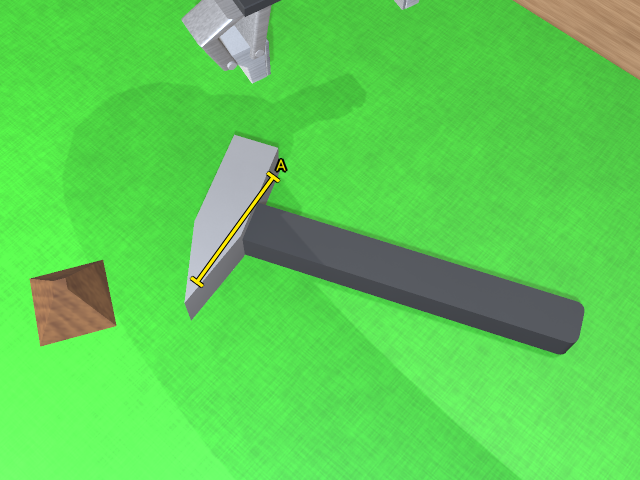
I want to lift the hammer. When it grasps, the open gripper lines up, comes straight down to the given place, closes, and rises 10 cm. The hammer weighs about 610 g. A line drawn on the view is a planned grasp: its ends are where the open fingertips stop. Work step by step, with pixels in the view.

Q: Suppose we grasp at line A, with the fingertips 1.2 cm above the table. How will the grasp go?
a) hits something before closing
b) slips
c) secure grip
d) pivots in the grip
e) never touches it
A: Open fingertips: (196, 281) and (273, 177)
Way in: a finger hits the hammer at (272, 162).
Answer: a
